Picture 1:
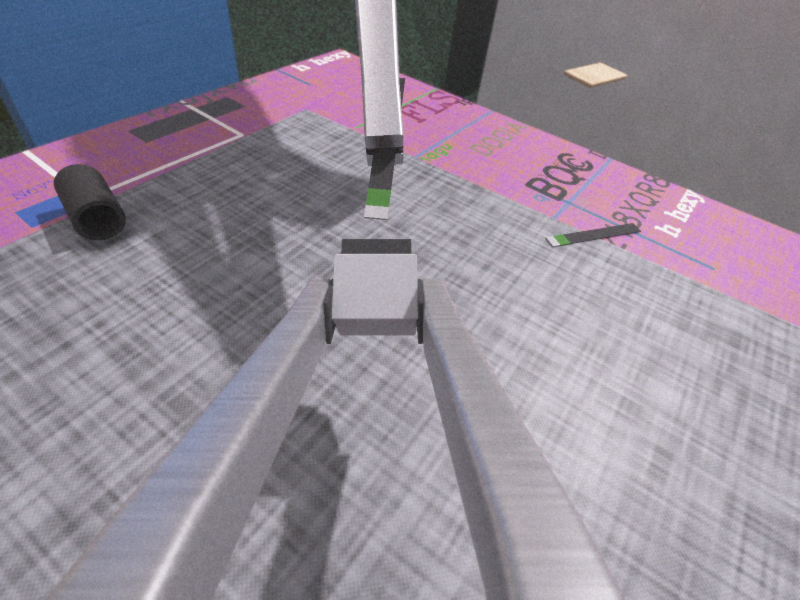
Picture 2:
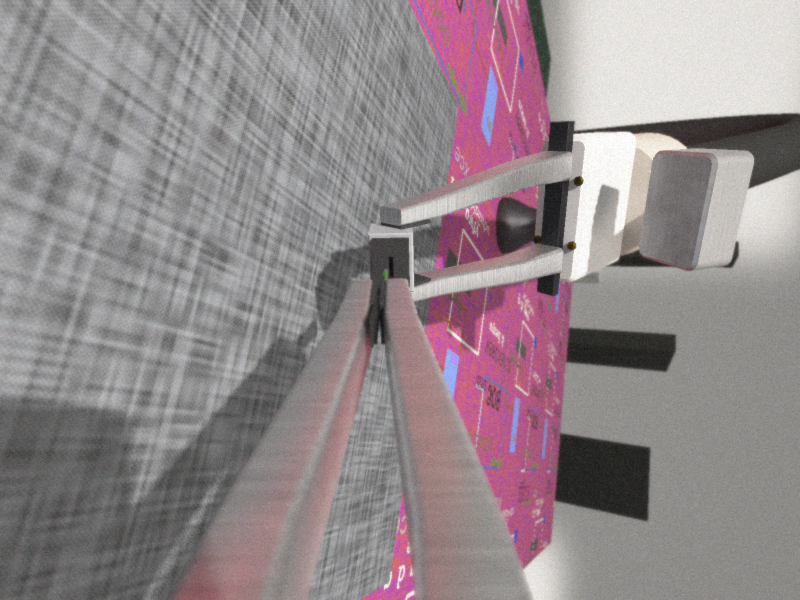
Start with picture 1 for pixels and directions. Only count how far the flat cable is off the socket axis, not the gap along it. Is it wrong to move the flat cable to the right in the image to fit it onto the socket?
No
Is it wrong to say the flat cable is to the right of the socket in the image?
Yes
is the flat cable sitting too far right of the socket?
no
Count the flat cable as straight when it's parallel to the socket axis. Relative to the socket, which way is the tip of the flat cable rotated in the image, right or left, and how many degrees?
Left, 6 degrees
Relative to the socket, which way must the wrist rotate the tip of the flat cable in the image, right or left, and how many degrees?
Right, 6 degrees
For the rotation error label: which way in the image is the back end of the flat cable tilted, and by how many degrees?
Right, 6°
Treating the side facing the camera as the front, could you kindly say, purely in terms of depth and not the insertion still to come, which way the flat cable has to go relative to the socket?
Toward the front
